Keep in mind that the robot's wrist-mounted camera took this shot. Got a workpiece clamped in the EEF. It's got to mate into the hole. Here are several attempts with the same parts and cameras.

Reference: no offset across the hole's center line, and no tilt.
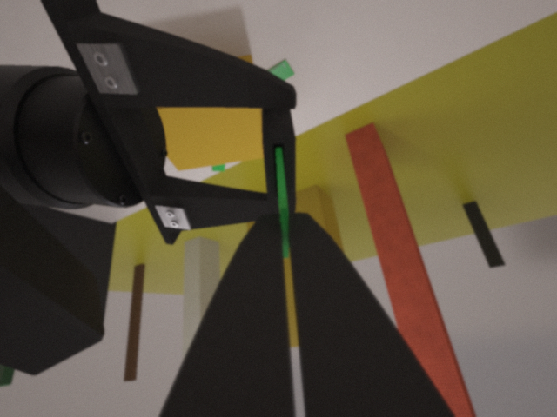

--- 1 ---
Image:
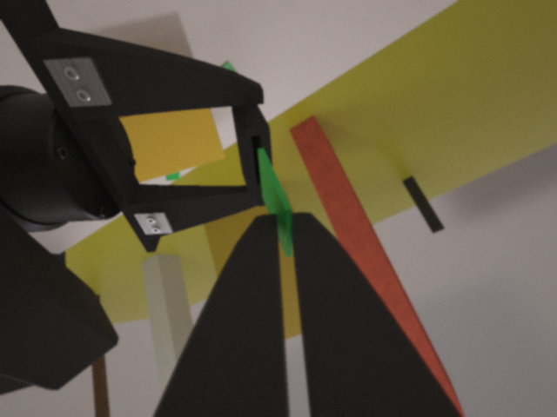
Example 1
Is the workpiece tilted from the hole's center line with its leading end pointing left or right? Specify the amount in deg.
Left, 1°
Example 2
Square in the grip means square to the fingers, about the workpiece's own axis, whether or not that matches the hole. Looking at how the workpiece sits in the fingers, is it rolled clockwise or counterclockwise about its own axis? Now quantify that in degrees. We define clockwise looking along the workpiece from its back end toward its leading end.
0°
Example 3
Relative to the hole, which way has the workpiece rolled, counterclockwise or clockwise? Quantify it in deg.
0°
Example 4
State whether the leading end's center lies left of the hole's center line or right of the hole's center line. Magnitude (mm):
0 mm
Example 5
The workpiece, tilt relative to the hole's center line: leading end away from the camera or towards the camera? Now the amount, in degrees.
Towards, 2°
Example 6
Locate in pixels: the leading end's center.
[262, 174]
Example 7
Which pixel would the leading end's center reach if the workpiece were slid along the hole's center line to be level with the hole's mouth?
[254, 153]

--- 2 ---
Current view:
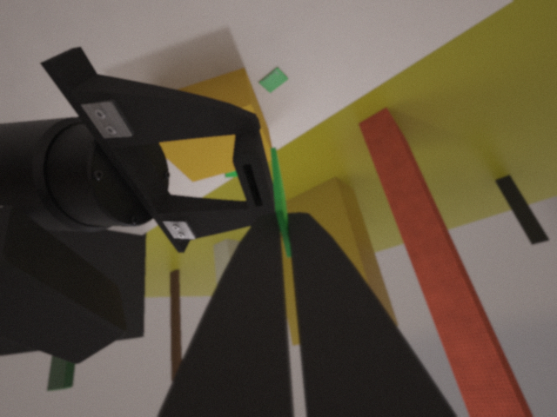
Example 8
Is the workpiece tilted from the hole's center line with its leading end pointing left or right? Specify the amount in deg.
Left, 1°
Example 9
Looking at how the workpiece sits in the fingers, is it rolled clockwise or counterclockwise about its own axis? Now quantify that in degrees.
Counterclockwise, 7°
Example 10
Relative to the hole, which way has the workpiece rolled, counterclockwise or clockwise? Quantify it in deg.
Clockwise, 1°
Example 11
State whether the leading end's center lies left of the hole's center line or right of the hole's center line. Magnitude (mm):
Right, 11 mm
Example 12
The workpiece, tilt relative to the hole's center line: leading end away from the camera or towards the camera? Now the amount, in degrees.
Towards, 1°
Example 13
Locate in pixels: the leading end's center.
[278, 172]
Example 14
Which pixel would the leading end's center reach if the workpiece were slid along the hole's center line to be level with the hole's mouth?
[276, 154]

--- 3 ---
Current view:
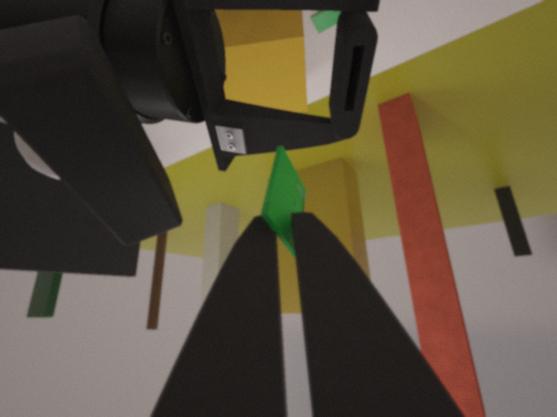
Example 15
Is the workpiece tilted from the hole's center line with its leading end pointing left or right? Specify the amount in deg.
Right, 6°
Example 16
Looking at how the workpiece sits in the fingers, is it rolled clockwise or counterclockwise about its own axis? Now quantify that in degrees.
Counterclockwise, 23°
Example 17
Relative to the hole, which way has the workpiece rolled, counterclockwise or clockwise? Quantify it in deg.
Counterclockwise, 23°
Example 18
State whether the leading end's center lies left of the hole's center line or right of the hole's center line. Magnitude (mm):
Left, 27 mm
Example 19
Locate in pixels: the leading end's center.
[292, 169]
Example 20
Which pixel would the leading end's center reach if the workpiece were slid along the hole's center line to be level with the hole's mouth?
[293, 126]

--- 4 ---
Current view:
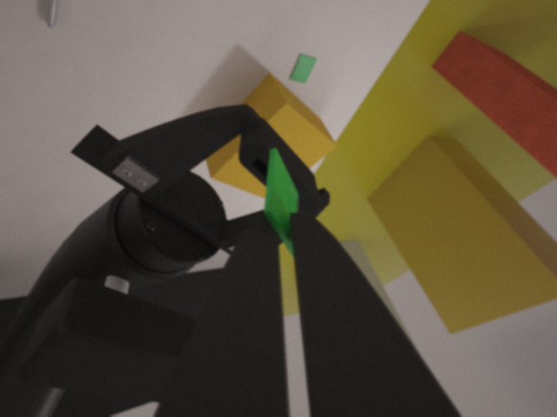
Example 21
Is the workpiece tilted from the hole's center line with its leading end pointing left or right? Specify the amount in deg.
Right, 5°
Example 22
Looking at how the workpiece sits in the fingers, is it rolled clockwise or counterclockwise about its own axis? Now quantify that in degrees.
Counterclockwise, 20°
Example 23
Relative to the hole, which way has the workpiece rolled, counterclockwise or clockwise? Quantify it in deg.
Clockwise, 17°
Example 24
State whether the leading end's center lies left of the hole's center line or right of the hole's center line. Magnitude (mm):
Right, 4 mm
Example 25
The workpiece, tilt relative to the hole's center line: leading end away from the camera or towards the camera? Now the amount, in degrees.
Towards, 3°
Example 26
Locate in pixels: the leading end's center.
[285, 172]
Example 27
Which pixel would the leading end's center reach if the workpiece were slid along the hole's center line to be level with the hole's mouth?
[285, 170]
